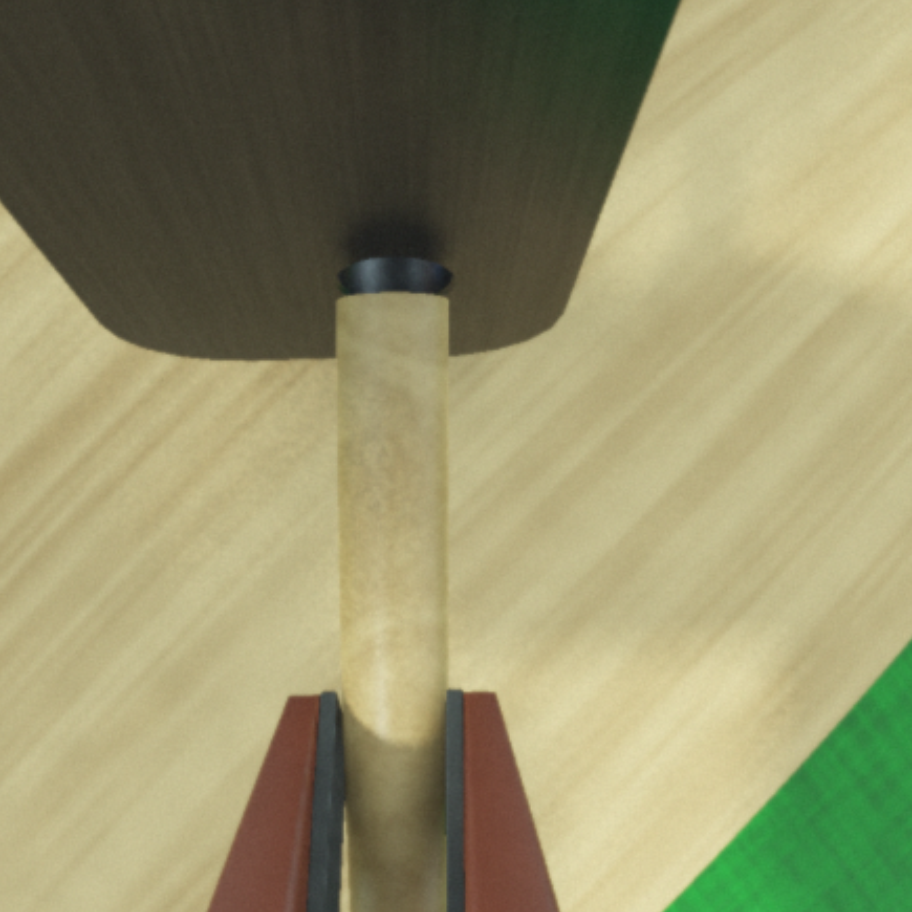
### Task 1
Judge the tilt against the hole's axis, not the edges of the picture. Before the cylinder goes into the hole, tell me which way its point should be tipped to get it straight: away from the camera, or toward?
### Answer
Away
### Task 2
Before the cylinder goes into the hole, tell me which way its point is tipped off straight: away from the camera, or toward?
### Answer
Toward
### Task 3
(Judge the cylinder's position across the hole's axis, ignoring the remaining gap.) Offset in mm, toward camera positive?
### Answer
1.9 mm
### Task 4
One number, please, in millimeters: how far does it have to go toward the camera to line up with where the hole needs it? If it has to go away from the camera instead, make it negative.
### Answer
-1.9 mm
